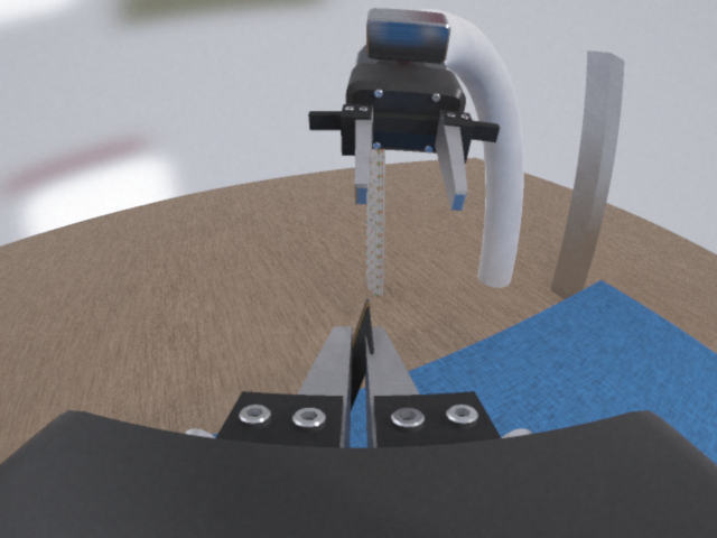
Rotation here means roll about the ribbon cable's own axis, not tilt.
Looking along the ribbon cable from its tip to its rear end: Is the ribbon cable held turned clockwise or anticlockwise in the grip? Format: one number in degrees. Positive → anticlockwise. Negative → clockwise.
18

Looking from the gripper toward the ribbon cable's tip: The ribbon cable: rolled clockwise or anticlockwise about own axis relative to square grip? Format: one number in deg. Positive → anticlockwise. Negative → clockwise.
-18

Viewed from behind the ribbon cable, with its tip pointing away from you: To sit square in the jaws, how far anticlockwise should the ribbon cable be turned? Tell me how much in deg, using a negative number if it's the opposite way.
18

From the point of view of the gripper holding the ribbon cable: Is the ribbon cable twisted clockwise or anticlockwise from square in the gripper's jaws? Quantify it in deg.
Clockwise, 18°
